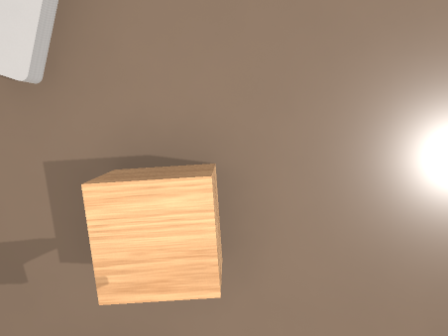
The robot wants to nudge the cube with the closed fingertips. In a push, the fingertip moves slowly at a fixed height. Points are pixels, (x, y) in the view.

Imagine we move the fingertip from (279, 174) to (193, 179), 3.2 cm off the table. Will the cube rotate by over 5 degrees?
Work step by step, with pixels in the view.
In the view, it goes mostly left.
The center of mass is at (162, 227).
The push's line passes above the center of mass.
Pushing left, above the center of mass, turns it counterclockwise.
Answer: Yes.
